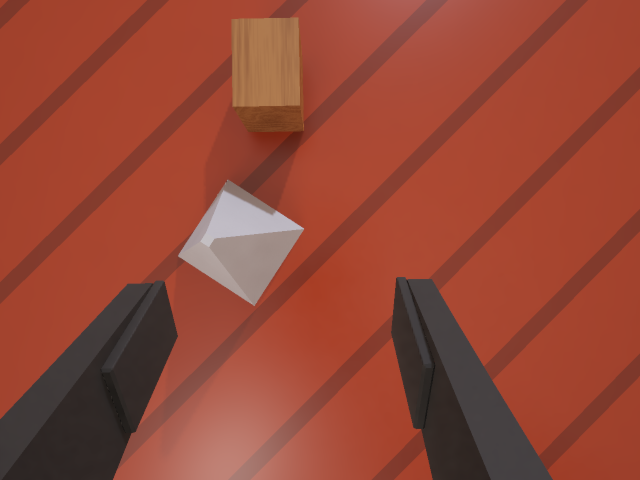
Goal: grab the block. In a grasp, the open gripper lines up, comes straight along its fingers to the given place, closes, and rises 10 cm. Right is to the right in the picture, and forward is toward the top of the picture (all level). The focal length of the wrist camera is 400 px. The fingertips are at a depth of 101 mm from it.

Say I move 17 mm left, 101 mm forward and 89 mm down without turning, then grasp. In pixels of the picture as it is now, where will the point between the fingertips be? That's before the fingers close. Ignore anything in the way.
[265, 69]

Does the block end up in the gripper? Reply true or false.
true

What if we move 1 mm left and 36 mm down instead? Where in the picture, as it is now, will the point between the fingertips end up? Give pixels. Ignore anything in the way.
[290, 291]

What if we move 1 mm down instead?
[282, 306]

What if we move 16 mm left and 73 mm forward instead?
[221, 22]

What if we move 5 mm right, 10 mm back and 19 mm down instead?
[304, 331]
